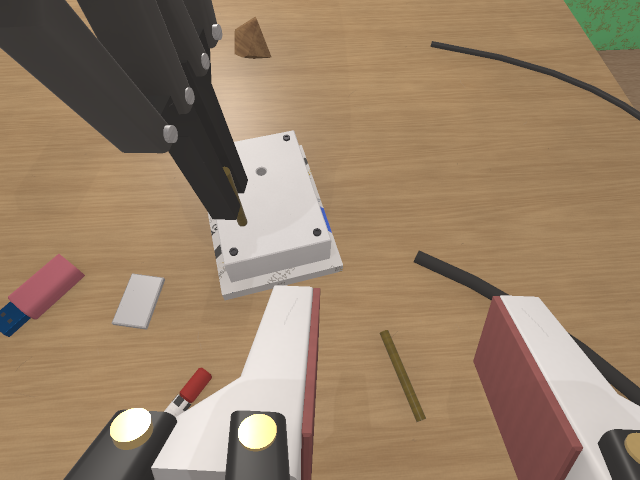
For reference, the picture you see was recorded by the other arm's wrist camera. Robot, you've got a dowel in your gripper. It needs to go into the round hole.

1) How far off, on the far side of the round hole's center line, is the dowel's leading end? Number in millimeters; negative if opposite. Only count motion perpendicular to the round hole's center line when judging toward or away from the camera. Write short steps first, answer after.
Leading end at [242, 222], round hole at [261, 171]
Gap along the axis ≈ 6.7 mm
Pushed straight in, it lands at [244, 229]
Its miss has a component of 54.3 px nearer to the camera
Scale that way ≈ 1.62 px/mm
Offset = 54.3 / 1.62 = 33.5 mm
Answer: -33.5
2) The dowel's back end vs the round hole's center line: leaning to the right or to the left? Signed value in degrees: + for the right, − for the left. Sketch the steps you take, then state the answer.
Leading end at [242, 222]
10 mm back along its center line: [238, 212]
If it were straight, that would be at [239, 210]
The difference has a component of 0.8 px to the left
At about 2.3 px/mm, that's 0.8 / 2.3 = 0.3 mm
Its back end leans asin(0.3 / 10) = 2° that way, so its leading end points to the right
Answer: -2
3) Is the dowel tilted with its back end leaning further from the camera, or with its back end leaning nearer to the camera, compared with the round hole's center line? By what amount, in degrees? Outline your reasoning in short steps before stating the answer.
If it were straight, the dowel would be seen about 34° from end-on
It's seen about 29° from end-on
Its back end leans 34 - 29 = 5° nearer to the camera, so its leading end points further from the camera
Answer: nearer, 5°
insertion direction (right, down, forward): [-0.01, 0.50, 0.86]
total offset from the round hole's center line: 36.4 mm
